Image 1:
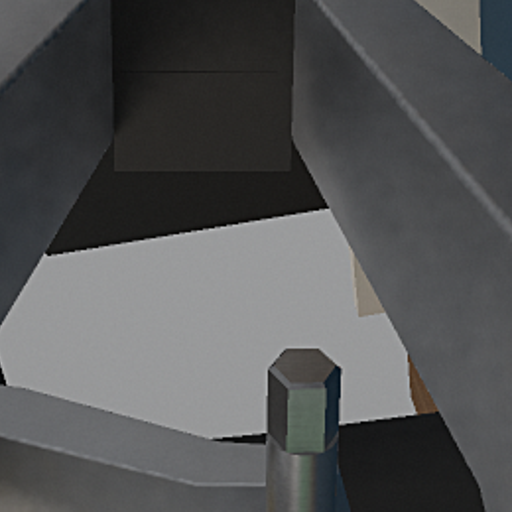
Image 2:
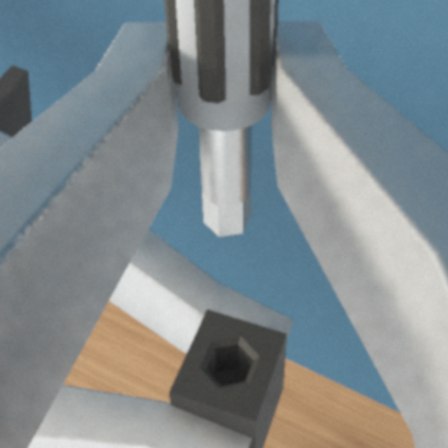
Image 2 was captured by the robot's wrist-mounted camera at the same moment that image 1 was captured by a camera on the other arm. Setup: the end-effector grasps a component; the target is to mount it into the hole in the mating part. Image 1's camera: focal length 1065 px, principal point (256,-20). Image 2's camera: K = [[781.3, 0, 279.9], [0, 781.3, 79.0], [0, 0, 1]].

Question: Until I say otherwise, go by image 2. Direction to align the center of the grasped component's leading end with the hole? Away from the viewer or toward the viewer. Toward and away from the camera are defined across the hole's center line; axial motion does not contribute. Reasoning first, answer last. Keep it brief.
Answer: Image 2: tip at (227,220), hole at (229,361)
Image 1: tip at (304,365), hole at (204,138)
Let g be the gap along the axis, d the offset away from image 2's camera, and s the offset to the right in image 2
s ≈ 0.3 mm
In image 2 it looks 26.9 mm out along the axis: 0.49 g + 0.87 d = 26.9
In image 1 it looks 29.2 mm out along the axis: 0.91 g + 0.16 d - 0.38 s = 29.2
Solving: g = 29.7 mm, d = 14.2 mm
Answer: Toward

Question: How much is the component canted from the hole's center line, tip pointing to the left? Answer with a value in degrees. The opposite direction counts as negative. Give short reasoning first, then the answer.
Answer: Tip at (227,220)
50 mm back along its center line: (222,21)
If it were straight, that would be at (222,21)
The difference has a component of 0.1 px to the left
At about 6.26 px/mm, that's 0.1 / 6.26 = 0.0 mm
Its tail end leans asin(0.0 / 50) = 0° that way
Answer: 0

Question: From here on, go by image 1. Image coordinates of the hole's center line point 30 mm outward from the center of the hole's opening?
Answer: (203,344)

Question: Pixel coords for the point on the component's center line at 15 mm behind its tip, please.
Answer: (301,462)

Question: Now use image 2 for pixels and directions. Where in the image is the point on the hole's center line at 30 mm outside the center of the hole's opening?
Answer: (227,278)

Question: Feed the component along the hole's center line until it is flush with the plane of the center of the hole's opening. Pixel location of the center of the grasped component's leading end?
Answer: (229,303)

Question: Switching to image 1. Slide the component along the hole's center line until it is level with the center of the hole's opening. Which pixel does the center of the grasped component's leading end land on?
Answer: (311,155)

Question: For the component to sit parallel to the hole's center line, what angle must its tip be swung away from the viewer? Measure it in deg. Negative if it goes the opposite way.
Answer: 0
